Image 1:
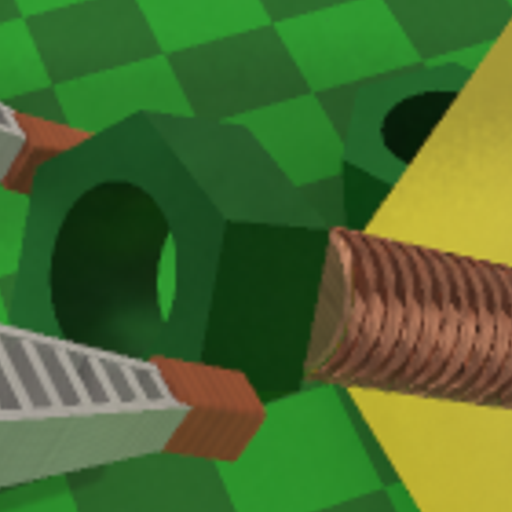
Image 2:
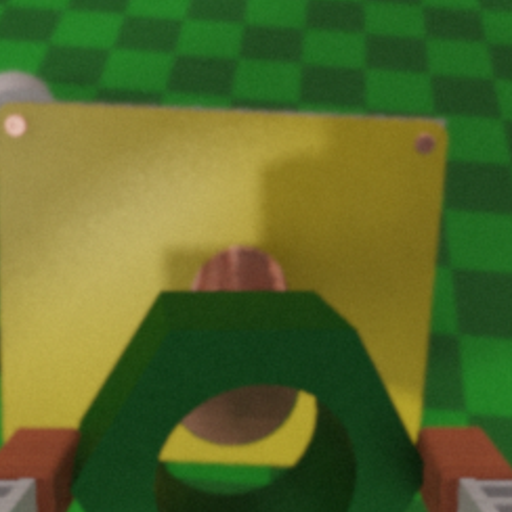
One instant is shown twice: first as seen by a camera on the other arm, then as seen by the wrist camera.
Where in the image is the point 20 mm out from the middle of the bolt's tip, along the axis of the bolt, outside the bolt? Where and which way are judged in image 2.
[227, 436]
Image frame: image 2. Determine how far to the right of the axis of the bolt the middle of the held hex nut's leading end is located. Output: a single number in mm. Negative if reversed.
0.6
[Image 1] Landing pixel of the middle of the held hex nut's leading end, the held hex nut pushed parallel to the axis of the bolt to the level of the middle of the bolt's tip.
[302, 295]
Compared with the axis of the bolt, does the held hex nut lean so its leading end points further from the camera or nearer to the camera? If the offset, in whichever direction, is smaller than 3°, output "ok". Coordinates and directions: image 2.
ok
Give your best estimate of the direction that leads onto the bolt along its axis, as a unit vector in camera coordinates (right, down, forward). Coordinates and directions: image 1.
[0.75, 0.15, 0.65]
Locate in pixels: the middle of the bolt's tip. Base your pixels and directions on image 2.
[232, 385]
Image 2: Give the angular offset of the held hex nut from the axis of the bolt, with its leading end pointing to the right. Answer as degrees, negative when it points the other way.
-10
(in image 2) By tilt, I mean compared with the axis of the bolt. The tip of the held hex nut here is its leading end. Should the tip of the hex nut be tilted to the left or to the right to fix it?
The tip should be tilted to the right.
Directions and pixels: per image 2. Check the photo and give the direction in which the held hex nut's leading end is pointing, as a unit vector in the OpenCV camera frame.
[-0.18, -0.20, 0.96]
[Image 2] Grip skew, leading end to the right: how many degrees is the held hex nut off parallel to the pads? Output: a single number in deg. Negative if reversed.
-10
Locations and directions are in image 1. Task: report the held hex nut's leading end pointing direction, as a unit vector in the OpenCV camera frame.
[0.65, 0.05, 0.76]
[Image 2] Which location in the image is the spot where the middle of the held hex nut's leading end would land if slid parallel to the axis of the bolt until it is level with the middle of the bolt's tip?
[236, 378]
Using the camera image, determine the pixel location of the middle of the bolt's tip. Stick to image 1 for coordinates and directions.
[296, 298]
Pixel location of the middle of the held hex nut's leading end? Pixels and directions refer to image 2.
[233, 416]
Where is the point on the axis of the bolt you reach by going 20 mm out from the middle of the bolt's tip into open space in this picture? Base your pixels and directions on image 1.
[188, 278]
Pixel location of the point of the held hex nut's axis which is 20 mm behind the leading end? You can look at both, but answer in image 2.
[257, 480]
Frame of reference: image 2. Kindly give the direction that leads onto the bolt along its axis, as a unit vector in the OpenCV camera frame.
[0.00, -0.21, 0.98]
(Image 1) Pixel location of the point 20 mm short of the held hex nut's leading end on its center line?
[113, 273]
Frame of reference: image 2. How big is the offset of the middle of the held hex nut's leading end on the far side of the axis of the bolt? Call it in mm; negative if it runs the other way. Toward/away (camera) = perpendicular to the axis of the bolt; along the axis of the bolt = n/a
-1.2
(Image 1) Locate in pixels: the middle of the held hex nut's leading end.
[218, 280]
